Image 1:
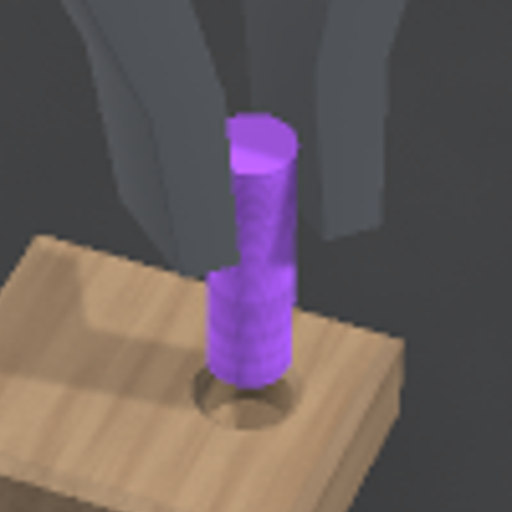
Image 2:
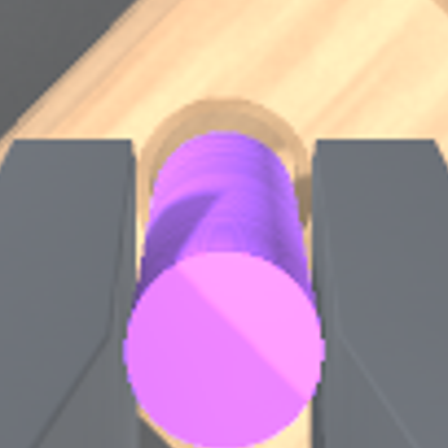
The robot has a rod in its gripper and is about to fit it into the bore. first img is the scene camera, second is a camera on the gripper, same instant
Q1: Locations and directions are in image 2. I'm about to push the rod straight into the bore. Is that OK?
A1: Yes. It's lined up and straight, so push it straight in.
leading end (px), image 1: (248, 356)
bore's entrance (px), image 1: (247, 389)
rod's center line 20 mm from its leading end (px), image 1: (251, 240)
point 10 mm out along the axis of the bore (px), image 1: (248, 334)
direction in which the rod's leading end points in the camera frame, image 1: [0.03, 0.66, 0.75]
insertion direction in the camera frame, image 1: [0.03, 0.66, 0.75]
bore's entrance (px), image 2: (223, 187)
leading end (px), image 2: (223, 203)
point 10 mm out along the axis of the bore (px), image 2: (223, 217)
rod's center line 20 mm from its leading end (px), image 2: (223, 274)
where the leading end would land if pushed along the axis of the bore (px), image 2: (223, 185)
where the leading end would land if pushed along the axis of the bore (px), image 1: (248, 390)
